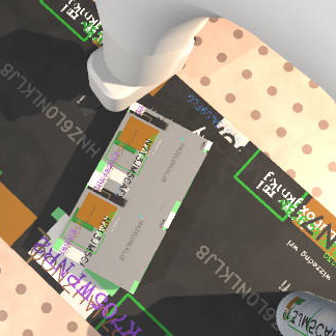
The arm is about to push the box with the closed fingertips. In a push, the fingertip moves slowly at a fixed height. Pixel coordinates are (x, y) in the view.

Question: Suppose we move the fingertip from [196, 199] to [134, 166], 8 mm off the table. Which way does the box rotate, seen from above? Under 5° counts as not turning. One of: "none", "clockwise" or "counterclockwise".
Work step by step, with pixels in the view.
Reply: In the view, it goes mostly left.
The center of mass is at [132, 195].
The push's line passes above the center of mass.
Pushing left, above the center of mass, turns it counterclockwise.
Answer: counterclockwise
